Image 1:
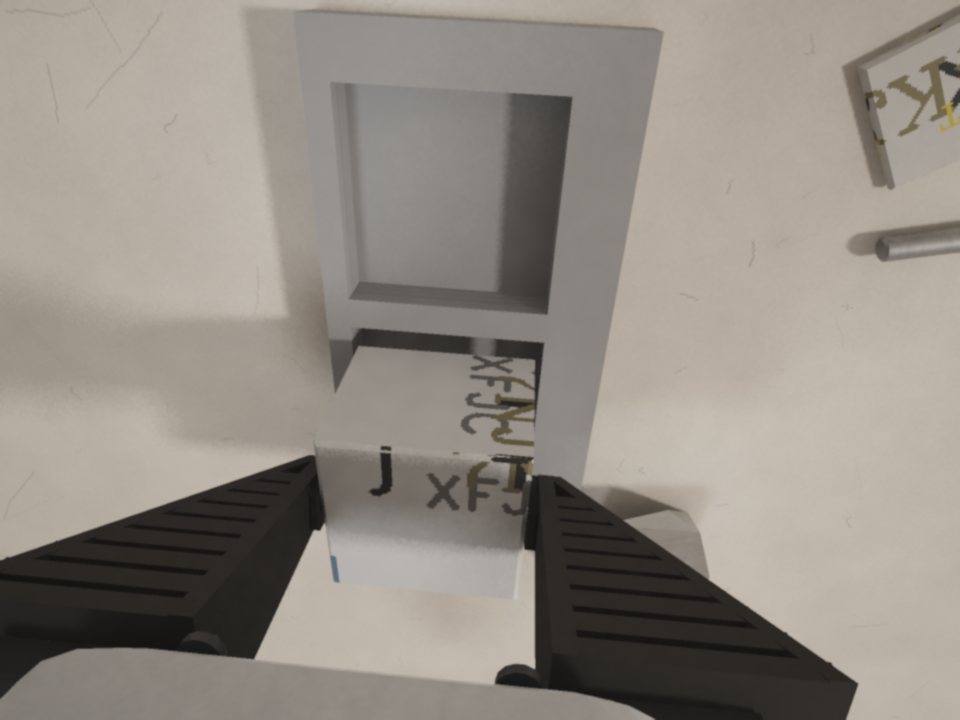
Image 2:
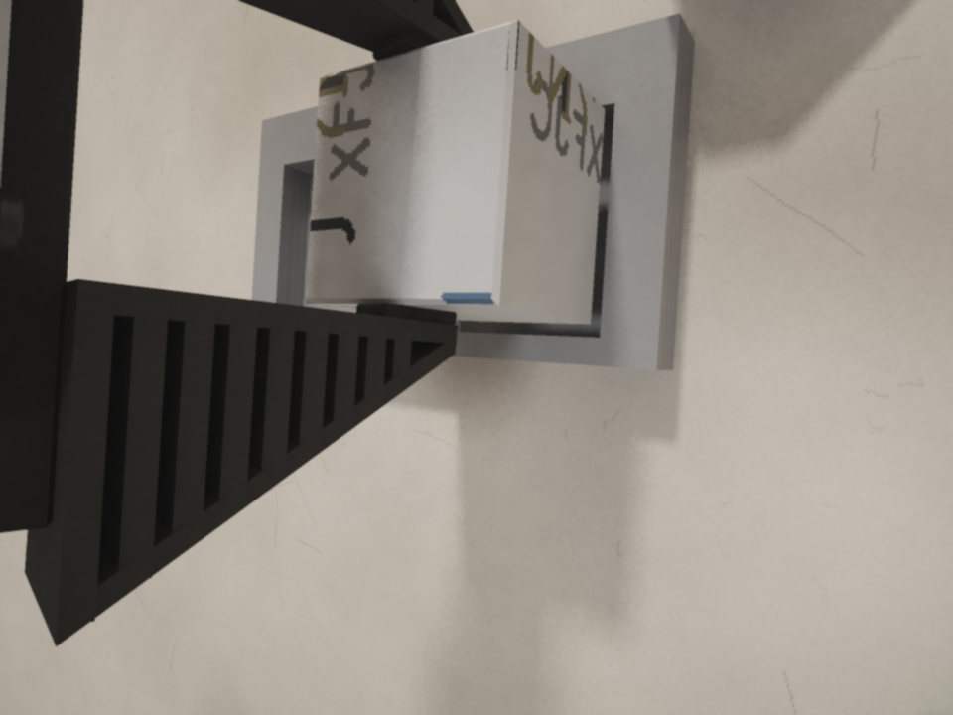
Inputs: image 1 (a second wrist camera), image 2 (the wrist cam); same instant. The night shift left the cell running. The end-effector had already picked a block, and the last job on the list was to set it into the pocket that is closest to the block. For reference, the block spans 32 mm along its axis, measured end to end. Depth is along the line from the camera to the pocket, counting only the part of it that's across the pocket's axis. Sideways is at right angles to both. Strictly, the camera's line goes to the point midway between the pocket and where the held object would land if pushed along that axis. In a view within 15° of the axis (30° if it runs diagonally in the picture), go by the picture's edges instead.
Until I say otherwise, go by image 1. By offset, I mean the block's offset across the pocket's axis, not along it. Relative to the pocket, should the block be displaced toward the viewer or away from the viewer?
Toward the viewer

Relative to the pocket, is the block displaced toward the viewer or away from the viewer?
Away from the viewer

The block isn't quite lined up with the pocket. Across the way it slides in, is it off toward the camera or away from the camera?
away
